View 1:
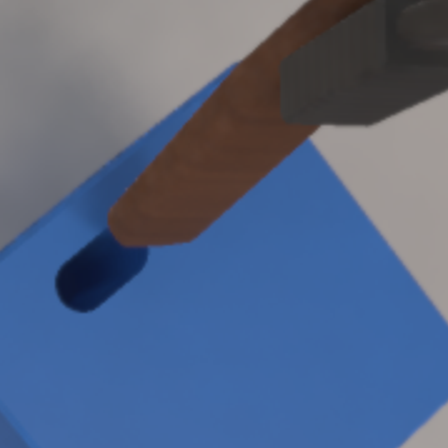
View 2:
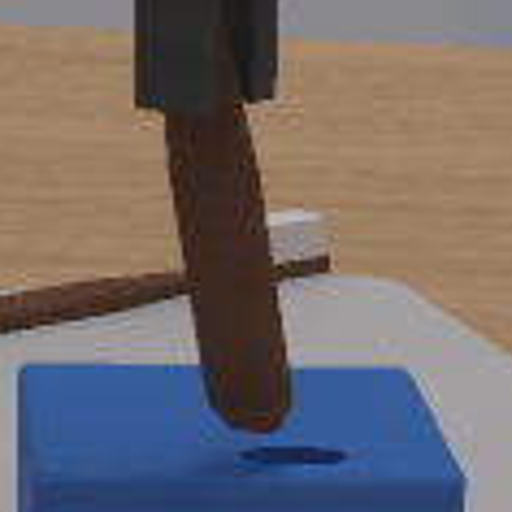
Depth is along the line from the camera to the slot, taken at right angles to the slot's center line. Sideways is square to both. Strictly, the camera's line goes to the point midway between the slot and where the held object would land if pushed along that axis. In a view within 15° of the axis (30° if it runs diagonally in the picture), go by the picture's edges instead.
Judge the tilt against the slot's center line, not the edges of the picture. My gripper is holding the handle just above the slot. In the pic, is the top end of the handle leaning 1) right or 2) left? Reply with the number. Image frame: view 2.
2
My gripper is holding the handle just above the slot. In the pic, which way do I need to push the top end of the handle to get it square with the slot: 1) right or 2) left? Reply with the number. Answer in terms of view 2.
1
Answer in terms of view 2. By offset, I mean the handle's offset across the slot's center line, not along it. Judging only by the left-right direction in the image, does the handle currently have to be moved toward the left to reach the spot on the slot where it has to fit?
No
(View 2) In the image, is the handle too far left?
Yes
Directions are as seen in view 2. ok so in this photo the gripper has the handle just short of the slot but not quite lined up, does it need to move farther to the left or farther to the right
farther to the right
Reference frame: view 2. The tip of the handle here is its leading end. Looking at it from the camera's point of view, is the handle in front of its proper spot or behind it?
front
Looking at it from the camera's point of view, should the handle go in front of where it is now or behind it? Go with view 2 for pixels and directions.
behind
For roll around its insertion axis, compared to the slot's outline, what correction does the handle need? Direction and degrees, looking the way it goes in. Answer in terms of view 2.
Counterclockwise 36.1°
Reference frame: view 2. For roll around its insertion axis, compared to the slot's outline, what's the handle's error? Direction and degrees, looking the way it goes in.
Clockwise 36.1°
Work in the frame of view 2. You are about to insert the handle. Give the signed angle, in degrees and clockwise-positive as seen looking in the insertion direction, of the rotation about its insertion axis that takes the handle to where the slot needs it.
-36.1°
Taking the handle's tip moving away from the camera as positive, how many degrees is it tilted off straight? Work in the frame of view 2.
8.5°
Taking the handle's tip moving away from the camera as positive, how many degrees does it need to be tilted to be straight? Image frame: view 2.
-8.5°
